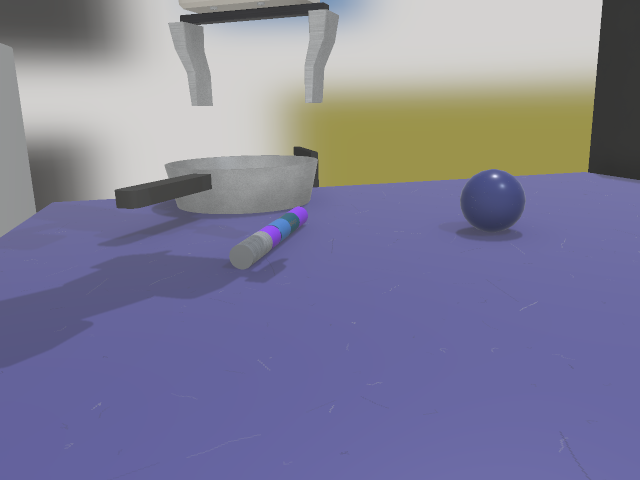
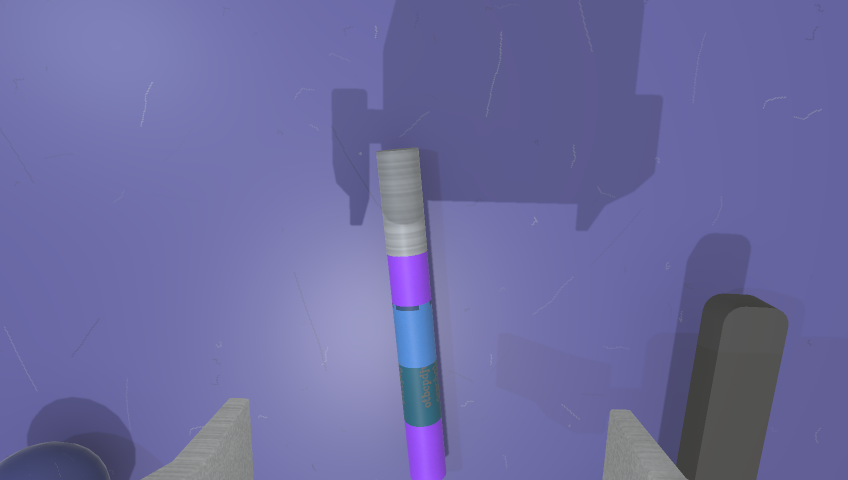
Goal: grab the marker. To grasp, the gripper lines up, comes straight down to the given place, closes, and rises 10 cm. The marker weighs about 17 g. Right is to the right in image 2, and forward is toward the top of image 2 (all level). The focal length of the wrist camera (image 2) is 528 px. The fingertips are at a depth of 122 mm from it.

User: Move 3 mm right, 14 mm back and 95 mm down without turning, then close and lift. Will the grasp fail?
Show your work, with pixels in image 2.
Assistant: Open fingertips: (339, 337) and (537, 343)
Their height above the table: 7 mm
Way in: clear.
The fingers overlap it by 9 mm from their tips.
Width at the pads: 17 mm
Once gripped, the pads press on it head-on.
Weight: about 17 g
Center of mass: (413, 321), 9 mm horizontally from the middle of where it's gripped
The pads can hold that.
Answer: No.
